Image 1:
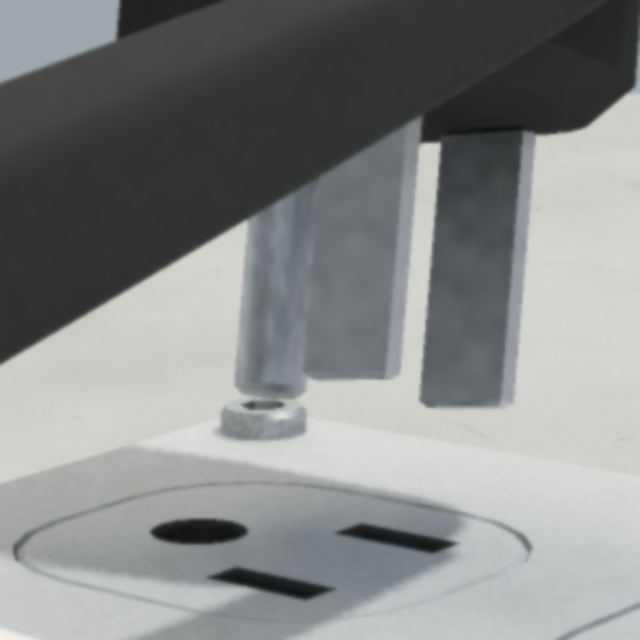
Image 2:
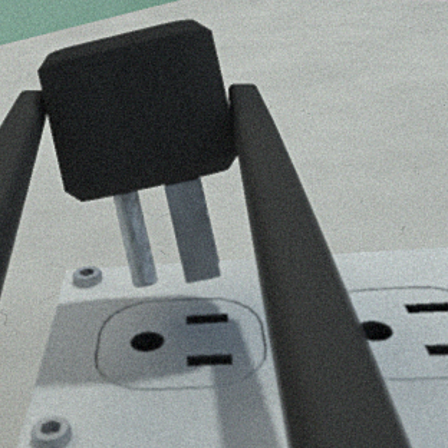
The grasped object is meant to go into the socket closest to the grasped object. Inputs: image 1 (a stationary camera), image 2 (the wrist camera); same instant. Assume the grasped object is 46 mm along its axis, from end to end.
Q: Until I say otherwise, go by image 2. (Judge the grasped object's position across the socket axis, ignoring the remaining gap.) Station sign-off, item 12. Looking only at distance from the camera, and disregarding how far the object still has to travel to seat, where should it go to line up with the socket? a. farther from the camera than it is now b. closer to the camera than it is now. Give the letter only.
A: b
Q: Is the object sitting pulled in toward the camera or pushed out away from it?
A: Pushed out away from the camera, 7 mm.
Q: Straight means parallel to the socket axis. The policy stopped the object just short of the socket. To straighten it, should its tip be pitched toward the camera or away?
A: Its tip should be pitched away from the camera.
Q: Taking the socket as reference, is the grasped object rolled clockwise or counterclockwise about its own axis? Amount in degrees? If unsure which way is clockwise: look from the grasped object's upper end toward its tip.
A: 1° counterclockwise
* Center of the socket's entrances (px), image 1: (270, 546)
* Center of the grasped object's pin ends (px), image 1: (343, 394)
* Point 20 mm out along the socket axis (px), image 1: (268, 232)
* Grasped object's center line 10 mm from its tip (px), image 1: (356, 239)
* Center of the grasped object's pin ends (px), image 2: (176, 278)
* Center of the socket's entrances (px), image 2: (179, 340)
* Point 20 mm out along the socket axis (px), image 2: (169, 241)
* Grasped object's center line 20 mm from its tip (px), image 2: (153, 173)
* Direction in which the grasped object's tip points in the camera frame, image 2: [0.22, 0.98, -0.01]
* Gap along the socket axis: 8 mm
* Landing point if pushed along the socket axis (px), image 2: (180, 317)
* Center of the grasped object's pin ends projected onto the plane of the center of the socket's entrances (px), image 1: (343, 522)
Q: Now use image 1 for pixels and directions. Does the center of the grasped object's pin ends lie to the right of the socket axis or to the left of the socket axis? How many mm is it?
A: 5 mm right
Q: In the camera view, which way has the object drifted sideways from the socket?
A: To the right
